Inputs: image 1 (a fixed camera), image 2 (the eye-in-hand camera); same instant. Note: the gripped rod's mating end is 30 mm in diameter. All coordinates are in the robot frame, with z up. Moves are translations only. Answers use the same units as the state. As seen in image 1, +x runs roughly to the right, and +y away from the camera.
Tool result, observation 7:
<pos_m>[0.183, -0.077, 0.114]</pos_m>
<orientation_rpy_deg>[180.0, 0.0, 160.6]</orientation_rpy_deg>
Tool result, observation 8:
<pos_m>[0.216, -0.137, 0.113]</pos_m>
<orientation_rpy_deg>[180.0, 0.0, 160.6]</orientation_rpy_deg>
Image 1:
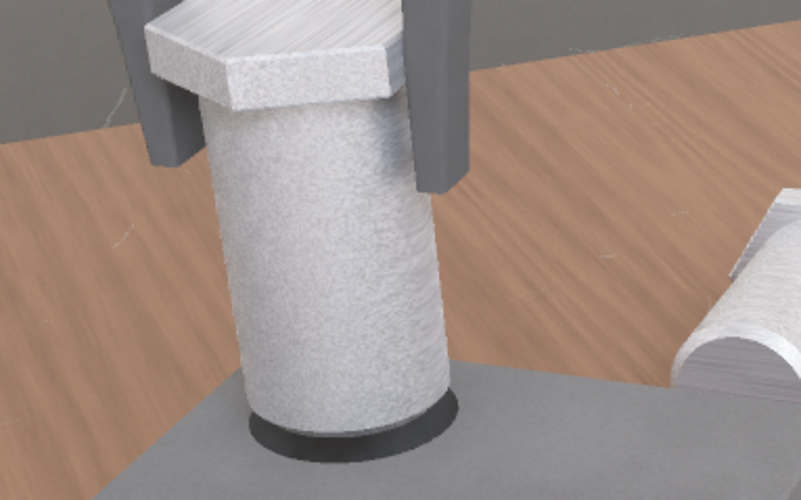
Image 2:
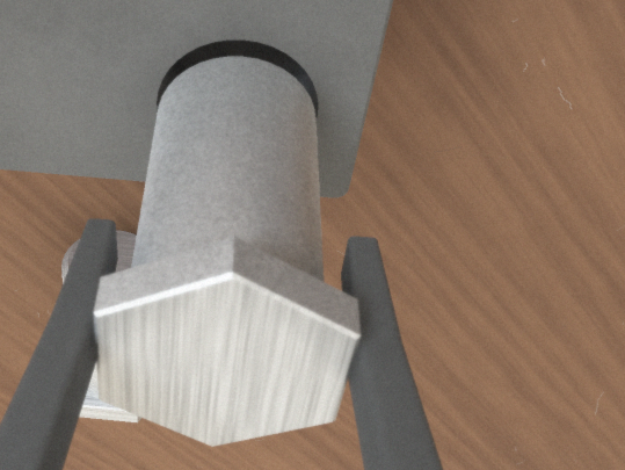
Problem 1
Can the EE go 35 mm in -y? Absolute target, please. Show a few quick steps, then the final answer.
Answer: Now at [0.216, -0.137, 0.113]
Move by [0.000, -0.035, 0.000]
x: 0.216 + 0.000 = 0.216
y: -0.137 - 0.035 = -0.172
z: 0.113 + 0.000 = 0.113
Final answer: [0.216, -0.172, 0.113]
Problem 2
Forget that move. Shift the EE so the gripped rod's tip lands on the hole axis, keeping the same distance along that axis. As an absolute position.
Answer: [0.216, -0.137, 0.113]
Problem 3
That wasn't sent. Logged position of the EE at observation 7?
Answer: [0.183, -0.077, 0.114]
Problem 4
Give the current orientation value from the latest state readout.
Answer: [180.0, 0.0, 160.6]
